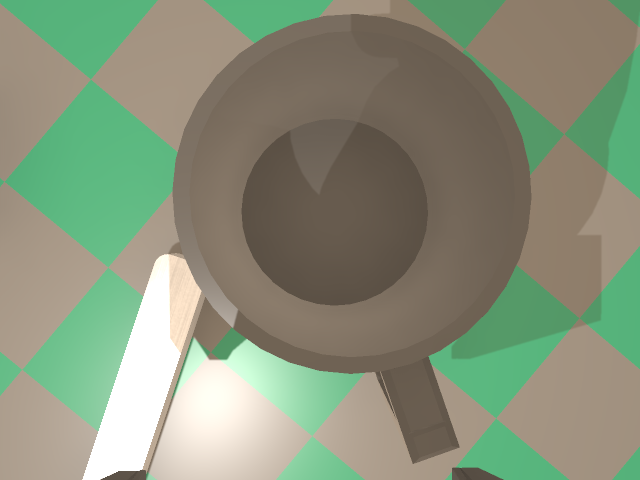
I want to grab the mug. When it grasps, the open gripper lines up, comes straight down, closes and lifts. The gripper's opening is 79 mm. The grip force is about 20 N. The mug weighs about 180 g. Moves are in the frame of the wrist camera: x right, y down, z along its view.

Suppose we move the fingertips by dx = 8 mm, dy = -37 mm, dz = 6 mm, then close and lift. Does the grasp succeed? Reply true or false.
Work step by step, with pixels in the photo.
Open fingertips: [184, 330] and [475, 329]
Their height above the table: 47 mm
Way in: clear.
The fingers overlap it by 30 mm from their tips.
Width at the pads: 33 mm
Once gripped, the pads press on it head-on.
Weight: about 180 g
Center of mass: [346, 226], 28 mm horizontally from the middle of where it's gripped
The pads can hold that.
Answer: true

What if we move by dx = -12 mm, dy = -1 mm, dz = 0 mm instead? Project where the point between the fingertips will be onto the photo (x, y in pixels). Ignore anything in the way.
[254, 471]

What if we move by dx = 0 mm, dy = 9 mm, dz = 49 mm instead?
[305, 433]

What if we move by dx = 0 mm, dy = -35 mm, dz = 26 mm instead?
[303, 322]

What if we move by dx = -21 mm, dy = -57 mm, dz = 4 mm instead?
[224, 254]
